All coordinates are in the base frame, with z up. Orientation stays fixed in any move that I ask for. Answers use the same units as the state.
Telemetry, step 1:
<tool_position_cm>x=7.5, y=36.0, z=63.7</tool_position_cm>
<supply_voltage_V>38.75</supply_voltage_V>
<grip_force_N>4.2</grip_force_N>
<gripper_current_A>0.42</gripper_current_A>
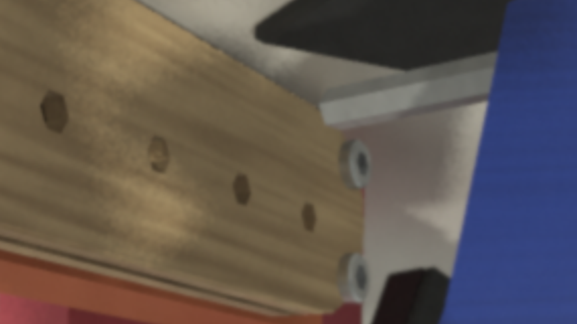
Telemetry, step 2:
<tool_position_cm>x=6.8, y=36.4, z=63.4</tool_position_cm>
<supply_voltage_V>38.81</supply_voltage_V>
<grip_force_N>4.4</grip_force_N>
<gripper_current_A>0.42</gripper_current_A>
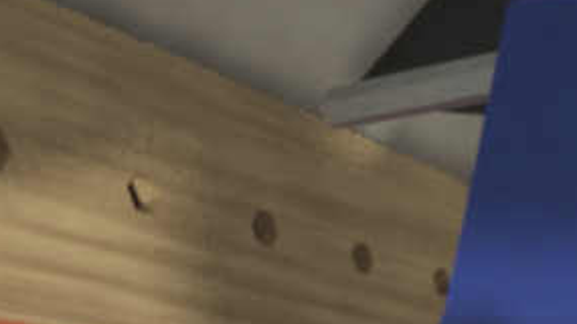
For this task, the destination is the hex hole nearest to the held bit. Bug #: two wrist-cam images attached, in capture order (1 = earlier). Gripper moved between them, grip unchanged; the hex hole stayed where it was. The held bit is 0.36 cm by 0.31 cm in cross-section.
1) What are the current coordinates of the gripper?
x=6.8, y=36.4, z=63.4

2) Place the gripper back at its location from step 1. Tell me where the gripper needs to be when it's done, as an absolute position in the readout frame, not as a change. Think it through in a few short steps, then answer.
Now at x=6.8, y=36.4, z=63.4
Move by x=0.7, y=-0.4, z=0.3
x: 6.8 + 0.7 = 7.5
y: 36.4 - 0.4 = 36.0
z: 63.4 + 0.3 = 63.7
=> x=7.5, y=36.0, z=63.7
